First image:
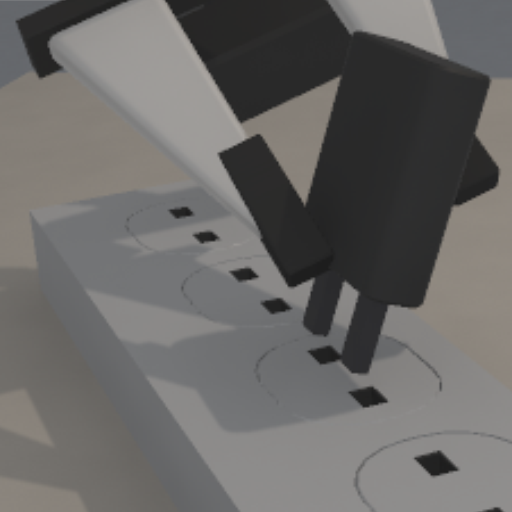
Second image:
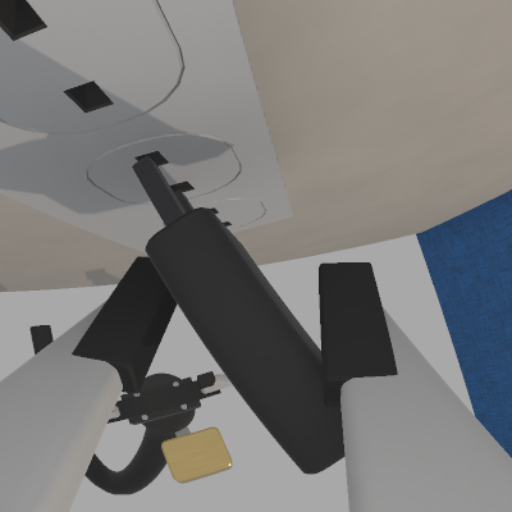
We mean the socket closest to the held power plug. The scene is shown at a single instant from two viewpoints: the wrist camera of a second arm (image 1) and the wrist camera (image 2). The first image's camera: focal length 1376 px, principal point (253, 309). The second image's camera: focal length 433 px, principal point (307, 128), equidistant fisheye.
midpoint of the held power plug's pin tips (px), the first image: (333, 349)
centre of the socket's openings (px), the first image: (346, 375)
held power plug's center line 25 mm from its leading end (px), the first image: (365, 239)
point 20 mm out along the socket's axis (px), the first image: (341, 288)
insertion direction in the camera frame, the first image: [0.07, 0.91, 0.41]
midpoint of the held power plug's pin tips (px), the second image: (161, 182)
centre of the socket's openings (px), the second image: (168, 175)
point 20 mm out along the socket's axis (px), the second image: (183, 255)
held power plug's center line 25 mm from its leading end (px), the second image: (219, 273)
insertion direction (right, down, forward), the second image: [-0.28, -0.88, 0.39]
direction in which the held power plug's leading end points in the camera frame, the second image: [-0.60, -0.72, 0.35]
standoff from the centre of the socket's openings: 3.5 mm
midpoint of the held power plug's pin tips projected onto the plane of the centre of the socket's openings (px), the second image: (158, 167)
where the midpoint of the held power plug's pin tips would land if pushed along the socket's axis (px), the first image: (334, 364)
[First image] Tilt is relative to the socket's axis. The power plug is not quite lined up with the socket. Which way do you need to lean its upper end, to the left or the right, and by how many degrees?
To the left, 19°
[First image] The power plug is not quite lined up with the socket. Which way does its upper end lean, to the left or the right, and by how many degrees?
To the right, 19°
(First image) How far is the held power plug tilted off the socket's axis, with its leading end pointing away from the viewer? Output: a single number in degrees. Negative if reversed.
-9
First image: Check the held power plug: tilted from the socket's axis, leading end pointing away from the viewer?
no
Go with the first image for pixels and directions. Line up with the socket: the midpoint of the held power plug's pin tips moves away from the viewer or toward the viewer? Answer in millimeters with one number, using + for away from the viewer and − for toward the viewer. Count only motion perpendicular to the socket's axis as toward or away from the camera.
-5.4
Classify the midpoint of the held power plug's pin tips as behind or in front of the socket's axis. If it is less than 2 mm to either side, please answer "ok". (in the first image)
behind
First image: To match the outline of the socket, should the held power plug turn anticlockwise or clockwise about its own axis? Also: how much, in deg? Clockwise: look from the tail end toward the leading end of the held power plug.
2° anticlockwise
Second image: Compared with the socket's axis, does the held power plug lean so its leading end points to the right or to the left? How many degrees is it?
19° left
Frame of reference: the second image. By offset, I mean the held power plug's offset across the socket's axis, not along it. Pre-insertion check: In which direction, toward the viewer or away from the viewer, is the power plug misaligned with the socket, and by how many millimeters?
Toward the viewer, 5.7 mm
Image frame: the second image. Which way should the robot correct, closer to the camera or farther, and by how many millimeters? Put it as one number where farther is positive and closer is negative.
+5.7 mm
